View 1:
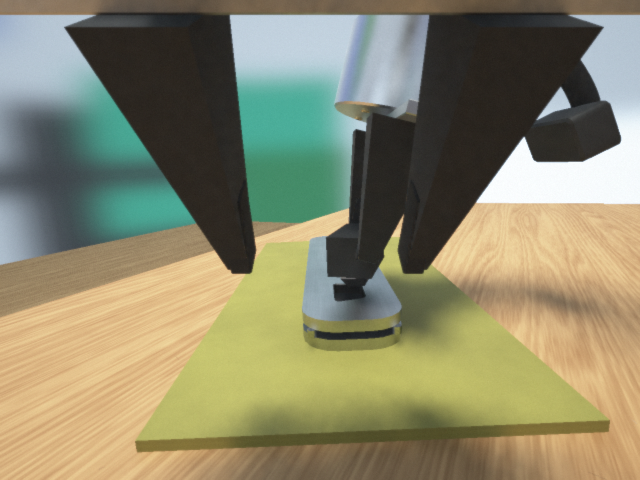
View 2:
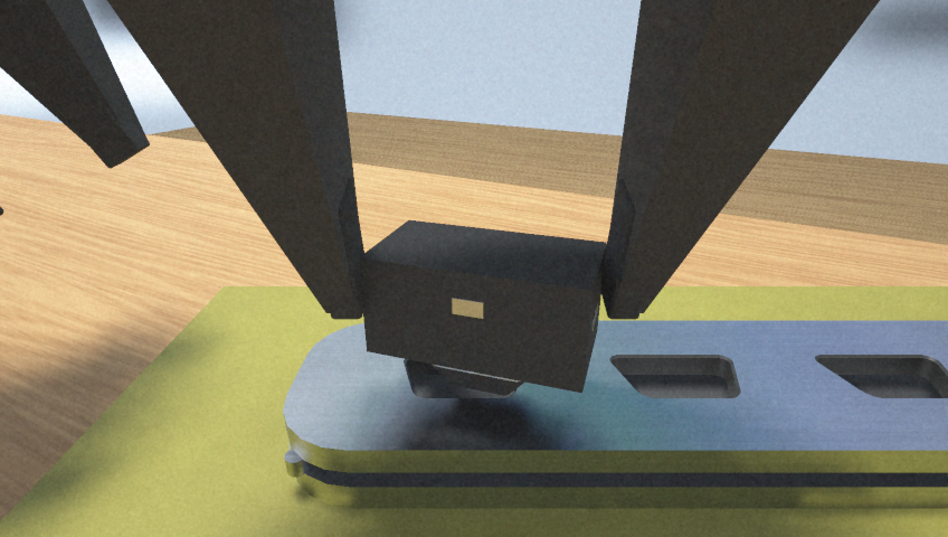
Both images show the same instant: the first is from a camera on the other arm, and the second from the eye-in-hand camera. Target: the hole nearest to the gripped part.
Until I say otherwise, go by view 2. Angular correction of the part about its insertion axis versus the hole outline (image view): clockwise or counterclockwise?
counterclockwise

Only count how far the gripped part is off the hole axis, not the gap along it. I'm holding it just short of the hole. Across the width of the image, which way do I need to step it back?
To the left.

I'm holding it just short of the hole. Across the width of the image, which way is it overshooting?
To the right.

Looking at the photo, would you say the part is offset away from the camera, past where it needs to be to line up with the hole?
No
